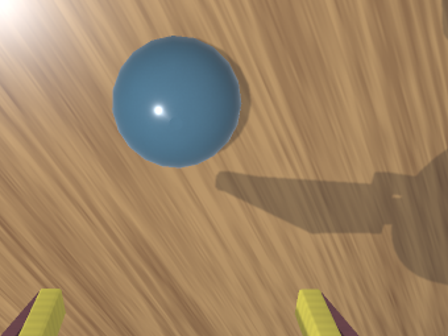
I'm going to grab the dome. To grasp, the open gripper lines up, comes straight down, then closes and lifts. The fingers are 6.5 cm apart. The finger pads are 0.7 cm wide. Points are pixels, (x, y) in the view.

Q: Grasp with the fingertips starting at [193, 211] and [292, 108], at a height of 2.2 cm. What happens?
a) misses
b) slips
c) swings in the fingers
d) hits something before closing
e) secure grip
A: a
